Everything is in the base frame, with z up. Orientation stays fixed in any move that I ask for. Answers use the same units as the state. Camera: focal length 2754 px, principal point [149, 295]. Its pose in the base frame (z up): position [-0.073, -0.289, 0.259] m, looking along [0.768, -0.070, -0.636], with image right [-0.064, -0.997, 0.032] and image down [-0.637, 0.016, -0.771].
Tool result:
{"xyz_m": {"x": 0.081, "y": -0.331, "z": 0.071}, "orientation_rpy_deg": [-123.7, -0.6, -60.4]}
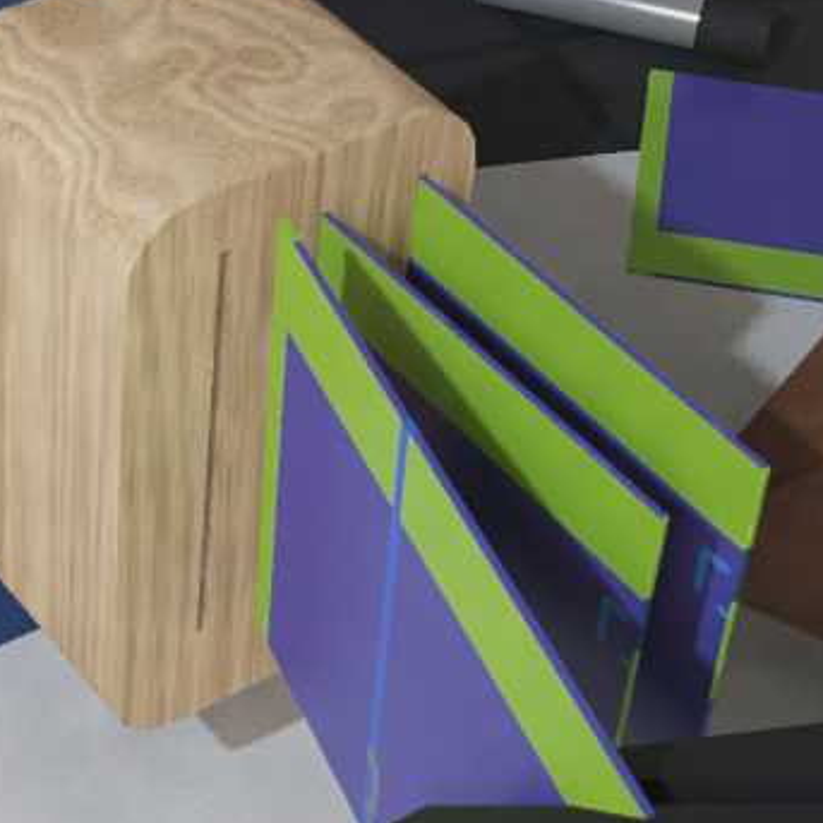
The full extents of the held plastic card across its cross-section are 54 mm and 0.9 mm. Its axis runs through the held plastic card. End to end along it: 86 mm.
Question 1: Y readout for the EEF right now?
-0.331 m
